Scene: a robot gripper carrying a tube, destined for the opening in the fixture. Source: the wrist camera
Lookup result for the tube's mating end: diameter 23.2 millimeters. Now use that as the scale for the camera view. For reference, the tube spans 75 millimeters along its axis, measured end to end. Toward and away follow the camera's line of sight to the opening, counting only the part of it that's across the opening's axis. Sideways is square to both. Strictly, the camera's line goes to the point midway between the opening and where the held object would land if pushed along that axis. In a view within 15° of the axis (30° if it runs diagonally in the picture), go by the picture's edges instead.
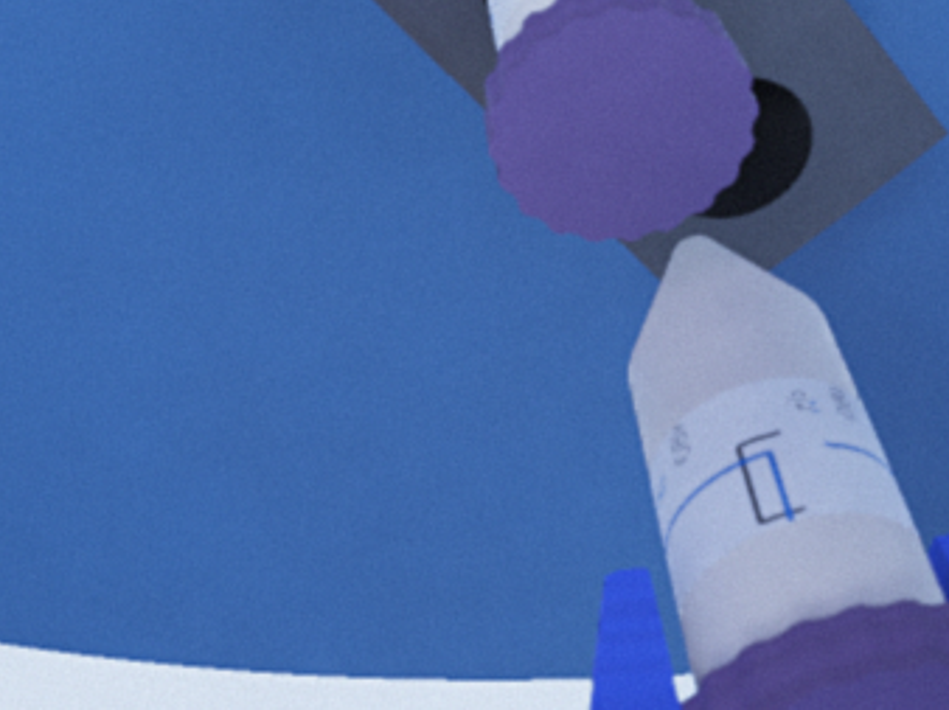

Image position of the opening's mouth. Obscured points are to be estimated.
(734, 150)

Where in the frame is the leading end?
(695, 254)

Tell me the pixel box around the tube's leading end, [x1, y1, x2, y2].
[672, 236, 717, 272]

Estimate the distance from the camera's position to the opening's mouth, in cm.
19.2 cm

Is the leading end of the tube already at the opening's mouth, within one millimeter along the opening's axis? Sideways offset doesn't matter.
no

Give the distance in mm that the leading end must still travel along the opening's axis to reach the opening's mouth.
28.6 mm

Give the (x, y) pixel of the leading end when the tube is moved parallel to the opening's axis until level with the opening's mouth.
(653, 139)

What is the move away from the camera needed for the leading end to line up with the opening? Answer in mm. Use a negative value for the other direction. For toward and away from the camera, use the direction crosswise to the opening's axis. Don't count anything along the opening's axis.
7.4

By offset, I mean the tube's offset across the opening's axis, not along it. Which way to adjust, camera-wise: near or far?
Far.

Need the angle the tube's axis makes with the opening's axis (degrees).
1
